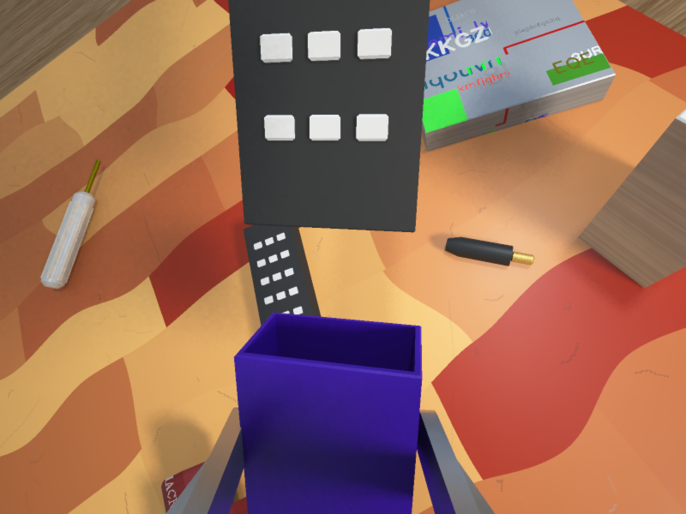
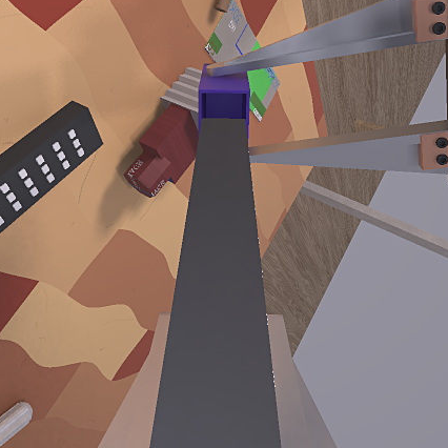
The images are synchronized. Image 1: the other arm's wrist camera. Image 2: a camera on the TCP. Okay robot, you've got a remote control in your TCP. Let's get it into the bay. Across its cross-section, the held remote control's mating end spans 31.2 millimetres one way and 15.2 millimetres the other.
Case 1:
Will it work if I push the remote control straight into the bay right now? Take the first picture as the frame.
Yes. It's lined up and straight, so guide it straight in.
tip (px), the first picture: [335, 220]
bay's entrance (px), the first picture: [335, 338]
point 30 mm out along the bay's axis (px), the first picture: [335, 201]
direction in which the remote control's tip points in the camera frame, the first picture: [-0.01, 0.96, 0.29]
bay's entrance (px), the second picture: [223, 132]
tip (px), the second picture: [222, 158]
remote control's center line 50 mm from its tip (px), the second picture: [221, 238]
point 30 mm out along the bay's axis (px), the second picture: [222, 163]
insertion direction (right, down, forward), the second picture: [0.02, -0.36, 0.93]
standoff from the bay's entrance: 26.2 mm
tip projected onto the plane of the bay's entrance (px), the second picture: [223, 132]
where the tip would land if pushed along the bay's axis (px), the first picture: [335, 338]
